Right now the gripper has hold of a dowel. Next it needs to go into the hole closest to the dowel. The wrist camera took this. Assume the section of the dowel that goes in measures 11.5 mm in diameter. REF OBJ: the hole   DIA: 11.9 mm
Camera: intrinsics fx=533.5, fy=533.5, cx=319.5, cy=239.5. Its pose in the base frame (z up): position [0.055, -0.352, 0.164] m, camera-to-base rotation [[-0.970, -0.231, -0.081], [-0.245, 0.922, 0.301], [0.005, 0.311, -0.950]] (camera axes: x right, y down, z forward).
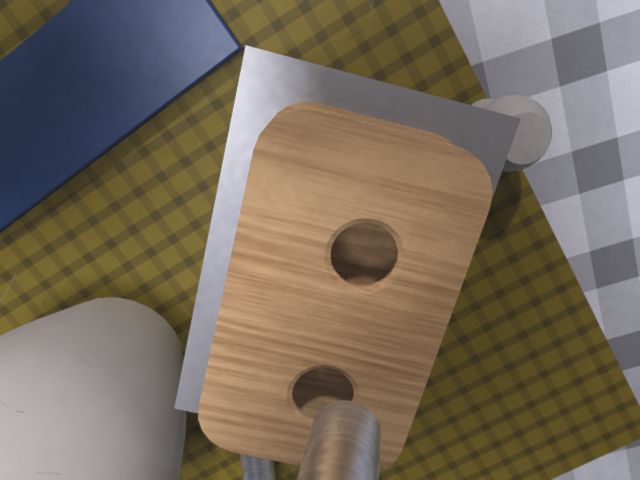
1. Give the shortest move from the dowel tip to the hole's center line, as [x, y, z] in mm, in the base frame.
[3.1, 3.0, 0.0]
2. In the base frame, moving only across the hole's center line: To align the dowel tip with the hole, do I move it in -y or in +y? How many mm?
3 mm +y
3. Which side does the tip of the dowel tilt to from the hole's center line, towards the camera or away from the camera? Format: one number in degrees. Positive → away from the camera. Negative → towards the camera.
5
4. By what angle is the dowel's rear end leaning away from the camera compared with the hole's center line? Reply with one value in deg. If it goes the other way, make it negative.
-5
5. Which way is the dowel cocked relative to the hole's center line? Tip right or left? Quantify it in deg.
8° right
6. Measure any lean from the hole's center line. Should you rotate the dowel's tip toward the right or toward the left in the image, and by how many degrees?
Toward the left, 8°
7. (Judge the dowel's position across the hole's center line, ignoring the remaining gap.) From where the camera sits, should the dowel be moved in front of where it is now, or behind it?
behind
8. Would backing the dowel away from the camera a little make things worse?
No
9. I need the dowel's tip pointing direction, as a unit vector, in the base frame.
[-0.16, 0.04, -0.99]
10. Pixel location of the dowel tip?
[346, 431]
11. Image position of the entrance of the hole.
[323, 397]
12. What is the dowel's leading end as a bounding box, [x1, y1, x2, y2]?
[312, 400, 381, 461]
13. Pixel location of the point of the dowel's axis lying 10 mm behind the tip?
[339, 470]
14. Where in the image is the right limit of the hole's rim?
[354, 395]
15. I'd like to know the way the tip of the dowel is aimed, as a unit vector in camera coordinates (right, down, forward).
[0.15, -0.24, 0.96]
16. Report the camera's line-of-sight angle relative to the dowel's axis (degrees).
34
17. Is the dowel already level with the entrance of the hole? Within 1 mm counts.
no
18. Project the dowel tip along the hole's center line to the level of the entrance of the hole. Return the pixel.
[343, 387]
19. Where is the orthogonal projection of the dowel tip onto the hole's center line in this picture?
[323, 442]
